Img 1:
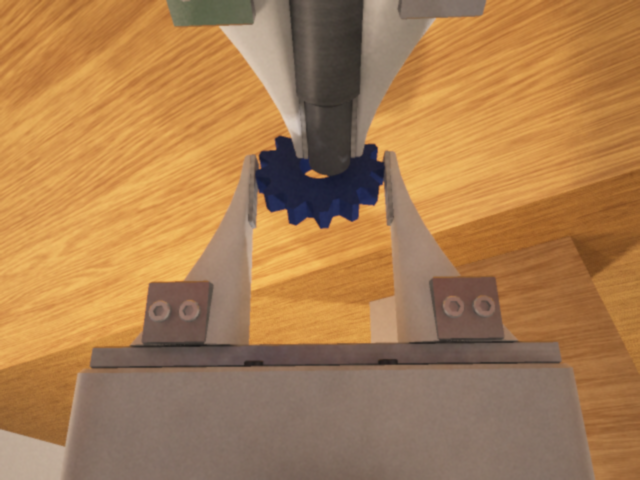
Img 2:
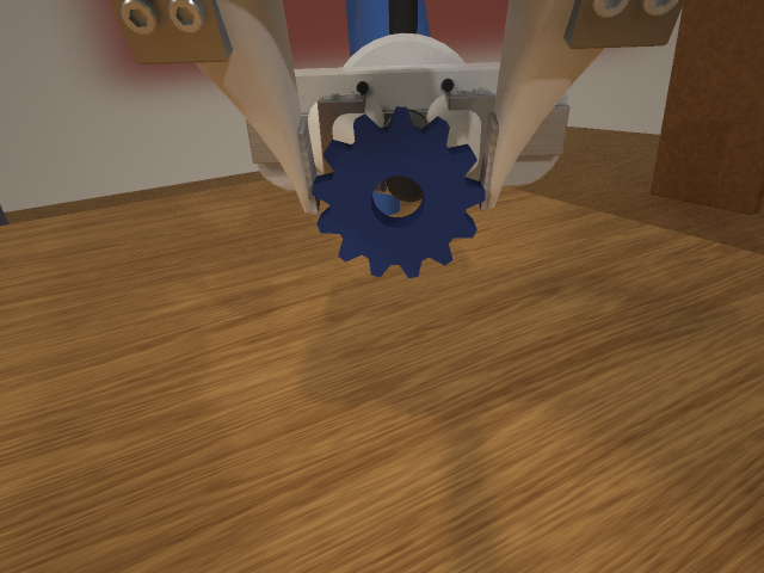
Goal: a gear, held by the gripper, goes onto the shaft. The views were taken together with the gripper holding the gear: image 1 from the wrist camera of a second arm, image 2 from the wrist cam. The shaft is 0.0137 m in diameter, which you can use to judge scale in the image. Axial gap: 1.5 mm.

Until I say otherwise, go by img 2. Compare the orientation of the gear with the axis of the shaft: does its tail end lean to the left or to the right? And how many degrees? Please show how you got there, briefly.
Leading end at [397, 193]
10 mm back along its center line: [397, 205]
If it were straight, that would be at [397, 205]
The difference has a component of 0.0 px to the left
At about 3.88 px/mm, that's 0.0 / 3.88 = 0.0 mm
Its tail end leans asin(0.0 / 10) = 0° that way
So: 0°
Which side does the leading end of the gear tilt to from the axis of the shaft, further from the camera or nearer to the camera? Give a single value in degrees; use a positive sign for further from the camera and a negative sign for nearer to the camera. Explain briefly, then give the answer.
If it were straight, the gear would be seen about 17° from end-on
It's seen about 17° from end-on
Its tail end leans 17 - 17 = 0°
So: 0
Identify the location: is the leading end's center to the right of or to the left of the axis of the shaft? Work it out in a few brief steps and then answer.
Leading end at [397, 193], shaft at [410, 180]
Gap along the axis ≈ 1.5 mm
Pushed straight on, it lands at [397, 191]
Its miss has a component of 13.1 px to the left
Scale that way ≈ 3.61 px/mm
Offset = 13.1 / 3.61 = 3.6 mm
So: Left
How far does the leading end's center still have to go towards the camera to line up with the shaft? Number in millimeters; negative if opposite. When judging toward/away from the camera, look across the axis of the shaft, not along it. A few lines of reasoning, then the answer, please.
Img 2: leading end at [397, 193], shaft at [410, 180]
Img 1: leading end at [319, 164], shaft at [329, 166]
Let g be the gap along the axis, d the offset away from img 2's camera, and s the offset to the right in img 2
s ≈ -3.6 mm
In img 2 it looks 3.0 mm out along the axis: 0.27 g + 0.96 d + 0.05 s = 3.0
In img 1 it looks -0.8 mm out along the axis: 0.75 g - 0.66 d + 0.03 s = -0.8
Solving: g = 1.6 mm, d = 2.9 mm
So: 2.9
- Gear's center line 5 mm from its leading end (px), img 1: [320, 174]
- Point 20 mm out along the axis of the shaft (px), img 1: [330, 206]
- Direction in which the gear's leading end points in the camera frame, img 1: [-0.04, -0.62, -0.78]
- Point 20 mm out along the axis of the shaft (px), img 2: [412, 204]
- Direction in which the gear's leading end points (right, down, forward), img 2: [0.03, -0.48, 0.88]
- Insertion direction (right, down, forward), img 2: [0.03, -0.48, 0.88]
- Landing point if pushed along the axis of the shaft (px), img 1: [319, 160]
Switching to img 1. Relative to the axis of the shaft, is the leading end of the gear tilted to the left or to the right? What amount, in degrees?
0°
